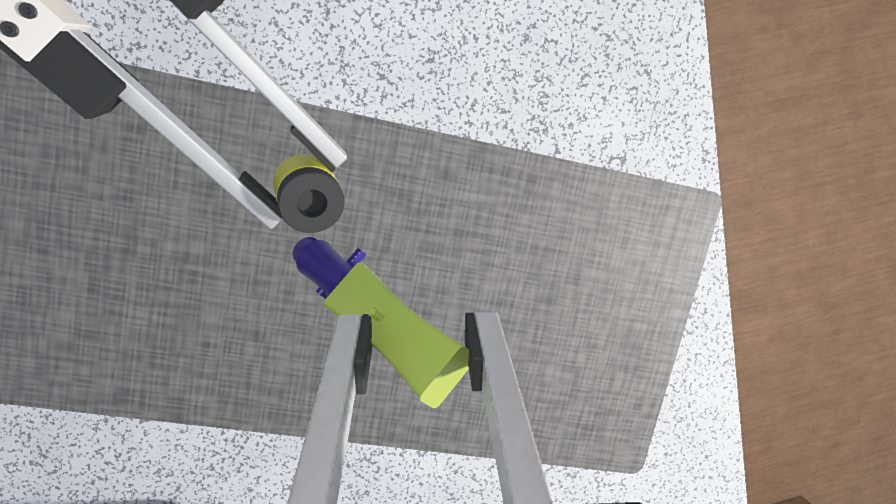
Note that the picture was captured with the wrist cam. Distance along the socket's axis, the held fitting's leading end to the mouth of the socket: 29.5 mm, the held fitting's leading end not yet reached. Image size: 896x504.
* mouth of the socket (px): [312, 203]
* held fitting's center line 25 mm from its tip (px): [348, 288]
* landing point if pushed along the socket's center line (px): [294, 214]

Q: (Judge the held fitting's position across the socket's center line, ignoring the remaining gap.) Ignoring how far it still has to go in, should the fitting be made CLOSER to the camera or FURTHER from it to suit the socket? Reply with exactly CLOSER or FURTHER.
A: CLOSER

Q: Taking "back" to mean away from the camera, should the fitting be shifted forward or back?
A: forward
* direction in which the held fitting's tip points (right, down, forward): [-0.67, -0.46, 0.59]
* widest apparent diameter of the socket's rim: 31 px
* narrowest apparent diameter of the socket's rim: 28 px

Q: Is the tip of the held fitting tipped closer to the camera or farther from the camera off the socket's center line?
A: closer

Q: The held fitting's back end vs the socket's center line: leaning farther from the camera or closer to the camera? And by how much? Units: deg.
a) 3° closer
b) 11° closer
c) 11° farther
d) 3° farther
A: c

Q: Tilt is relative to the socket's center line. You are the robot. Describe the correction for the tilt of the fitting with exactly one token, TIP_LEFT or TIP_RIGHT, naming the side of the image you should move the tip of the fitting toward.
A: TIP_RIGHT

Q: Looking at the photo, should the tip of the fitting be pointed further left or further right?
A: It should be pointed further right.
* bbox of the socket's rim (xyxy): [296, 189, 327, 217]
